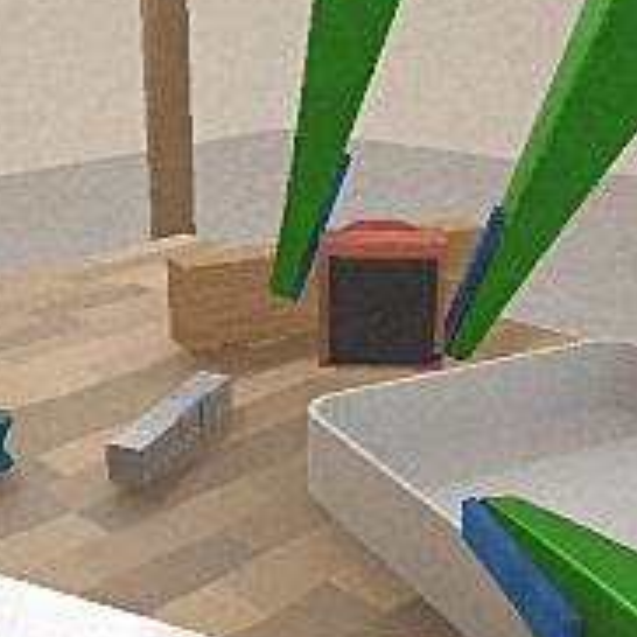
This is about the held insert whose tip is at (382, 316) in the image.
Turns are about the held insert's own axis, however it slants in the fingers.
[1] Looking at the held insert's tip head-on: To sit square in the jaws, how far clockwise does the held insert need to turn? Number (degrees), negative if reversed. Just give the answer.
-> 19
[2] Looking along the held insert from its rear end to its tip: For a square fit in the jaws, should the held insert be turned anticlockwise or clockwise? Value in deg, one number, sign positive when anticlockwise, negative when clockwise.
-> 19
